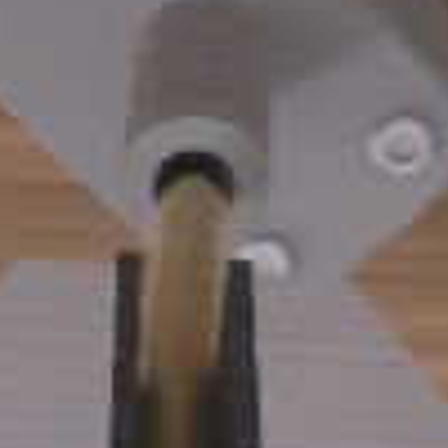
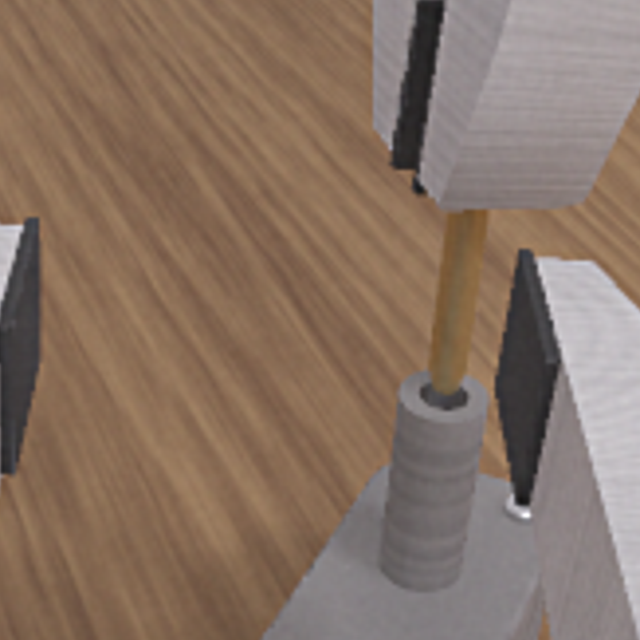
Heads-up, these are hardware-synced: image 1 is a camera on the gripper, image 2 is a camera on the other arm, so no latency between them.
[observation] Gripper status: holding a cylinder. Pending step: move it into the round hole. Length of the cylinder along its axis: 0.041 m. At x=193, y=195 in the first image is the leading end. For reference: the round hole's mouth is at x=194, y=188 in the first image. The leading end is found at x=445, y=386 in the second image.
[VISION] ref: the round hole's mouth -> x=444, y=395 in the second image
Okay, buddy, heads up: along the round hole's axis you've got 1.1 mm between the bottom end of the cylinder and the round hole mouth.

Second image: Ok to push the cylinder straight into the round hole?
Yes. It's lined up and straight, so push it straight in.

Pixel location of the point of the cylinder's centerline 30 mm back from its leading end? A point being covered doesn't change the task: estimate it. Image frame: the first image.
x=177, y=418

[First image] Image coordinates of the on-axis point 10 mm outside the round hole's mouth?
x=189, y=253

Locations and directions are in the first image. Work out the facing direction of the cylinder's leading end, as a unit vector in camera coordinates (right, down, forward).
[0.07, -0.41, 0.91]

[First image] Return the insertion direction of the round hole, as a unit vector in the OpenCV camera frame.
[0.07, -0.41, 0.91]

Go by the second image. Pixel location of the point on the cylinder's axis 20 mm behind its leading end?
x=466, y=223

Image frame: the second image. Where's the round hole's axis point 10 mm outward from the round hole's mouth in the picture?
x=454, y=317

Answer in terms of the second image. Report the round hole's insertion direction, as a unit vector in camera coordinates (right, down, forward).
[-0.03, 0.87, 0.50]

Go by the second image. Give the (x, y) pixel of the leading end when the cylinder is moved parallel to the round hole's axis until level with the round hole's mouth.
x=443, y=395

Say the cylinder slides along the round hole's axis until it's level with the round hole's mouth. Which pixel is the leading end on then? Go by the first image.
x=194, y=188
